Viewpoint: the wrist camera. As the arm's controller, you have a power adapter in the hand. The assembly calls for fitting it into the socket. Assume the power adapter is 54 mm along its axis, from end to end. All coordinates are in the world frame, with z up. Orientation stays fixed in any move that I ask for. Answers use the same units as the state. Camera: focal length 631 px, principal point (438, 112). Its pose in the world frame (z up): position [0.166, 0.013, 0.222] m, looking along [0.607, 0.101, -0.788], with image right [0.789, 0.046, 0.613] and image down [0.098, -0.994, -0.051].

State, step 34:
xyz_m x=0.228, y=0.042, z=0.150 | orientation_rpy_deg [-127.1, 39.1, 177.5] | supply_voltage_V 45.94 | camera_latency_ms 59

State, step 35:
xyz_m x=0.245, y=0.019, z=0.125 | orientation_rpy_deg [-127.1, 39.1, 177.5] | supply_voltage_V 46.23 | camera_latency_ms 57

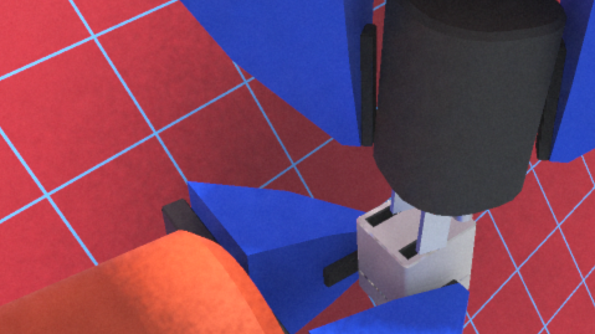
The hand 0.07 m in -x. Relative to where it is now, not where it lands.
x=-0.070, y=0.000, z=0.000
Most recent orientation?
[-127.1, 39.1, 177.5]
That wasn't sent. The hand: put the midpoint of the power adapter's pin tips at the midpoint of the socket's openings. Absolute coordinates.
x=0.249, y=0.018, z=0.111
